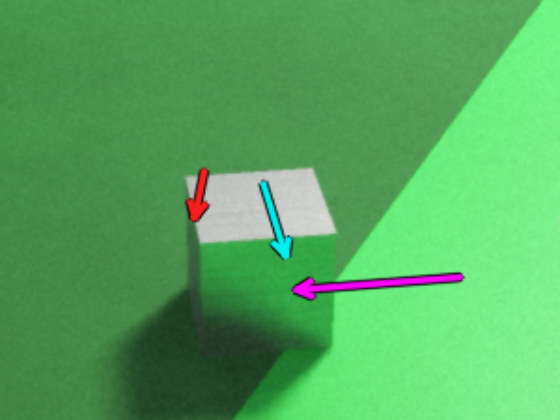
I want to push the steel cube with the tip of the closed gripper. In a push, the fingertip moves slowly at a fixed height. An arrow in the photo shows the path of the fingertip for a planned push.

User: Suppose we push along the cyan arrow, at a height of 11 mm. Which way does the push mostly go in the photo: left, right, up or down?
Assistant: down

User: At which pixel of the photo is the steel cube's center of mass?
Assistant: [258, 260]

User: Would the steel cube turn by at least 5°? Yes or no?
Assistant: Yes
